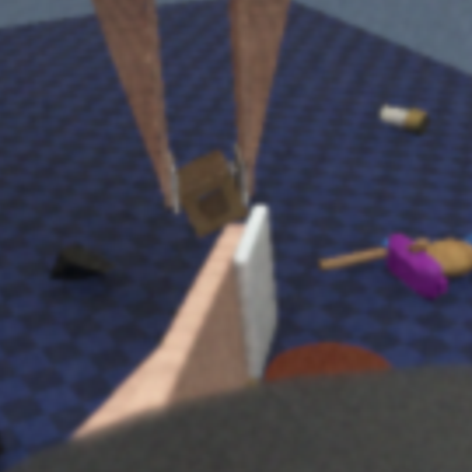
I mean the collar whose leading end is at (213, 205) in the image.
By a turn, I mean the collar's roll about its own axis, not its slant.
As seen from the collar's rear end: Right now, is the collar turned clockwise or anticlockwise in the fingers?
Clockwise
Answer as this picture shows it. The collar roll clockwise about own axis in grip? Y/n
No
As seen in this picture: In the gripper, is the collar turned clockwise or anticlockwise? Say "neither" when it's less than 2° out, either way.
Anticlockwise
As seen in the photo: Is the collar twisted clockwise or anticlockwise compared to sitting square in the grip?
Anticlockwise
